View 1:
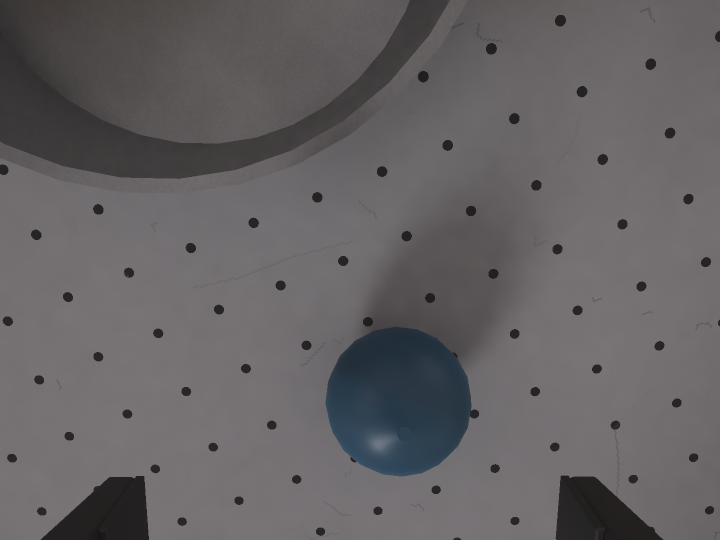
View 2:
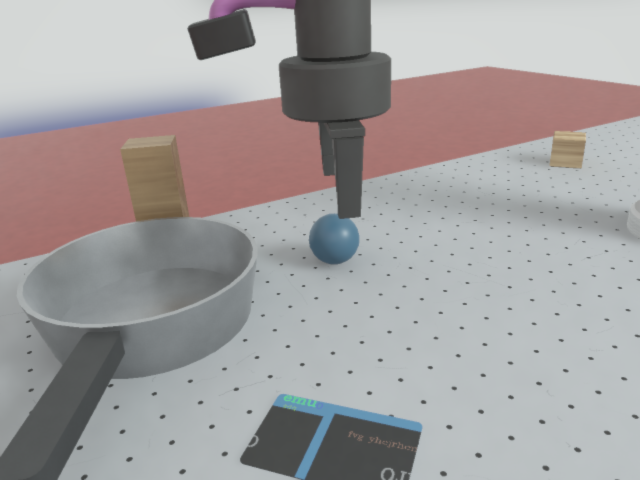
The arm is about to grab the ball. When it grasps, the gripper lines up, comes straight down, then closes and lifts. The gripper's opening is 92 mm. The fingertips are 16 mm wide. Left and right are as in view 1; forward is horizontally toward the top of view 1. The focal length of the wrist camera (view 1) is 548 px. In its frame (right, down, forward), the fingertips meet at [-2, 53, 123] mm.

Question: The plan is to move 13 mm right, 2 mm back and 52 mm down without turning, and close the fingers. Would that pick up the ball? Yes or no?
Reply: Yes
